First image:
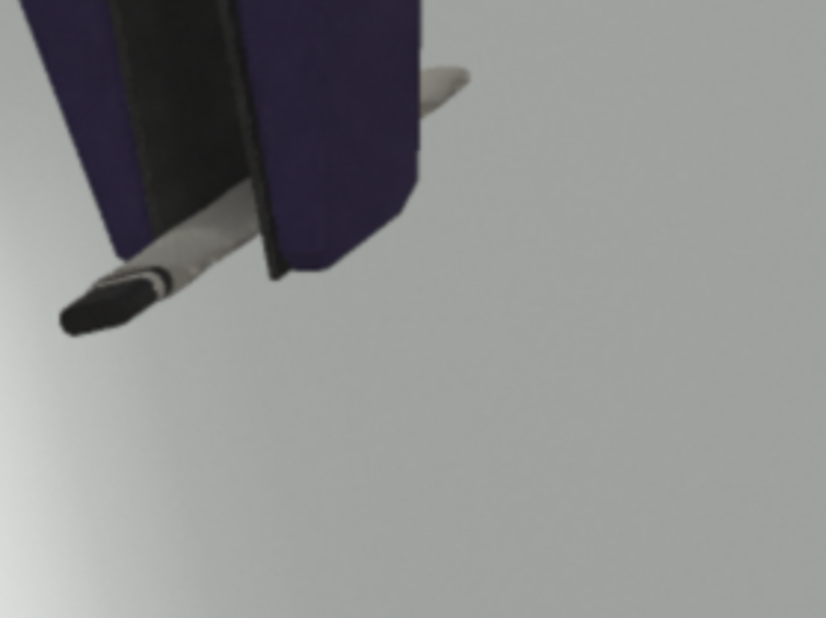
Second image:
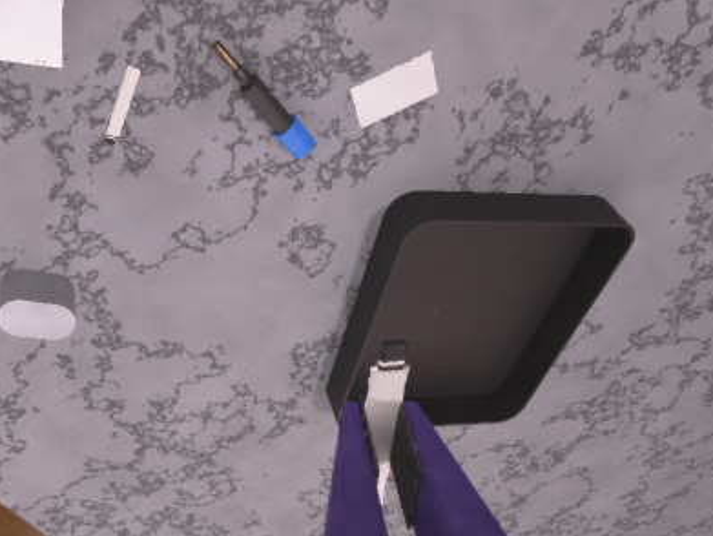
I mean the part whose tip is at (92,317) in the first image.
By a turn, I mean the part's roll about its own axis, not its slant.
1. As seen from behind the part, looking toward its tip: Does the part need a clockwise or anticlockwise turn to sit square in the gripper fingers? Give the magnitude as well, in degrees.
anticlockwise, 11°
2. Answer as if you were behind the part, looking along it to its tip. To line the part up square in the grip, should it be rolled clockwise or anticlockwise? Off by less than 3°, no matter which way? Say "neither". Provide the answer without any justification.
anticlockwise
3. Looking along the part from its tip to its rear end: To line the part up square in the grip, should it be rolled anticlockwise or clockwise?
clockwise
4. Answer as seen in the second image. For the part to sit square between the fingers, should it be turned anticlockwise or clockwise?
clockwise
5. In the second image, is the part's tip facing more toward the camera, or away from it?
toward
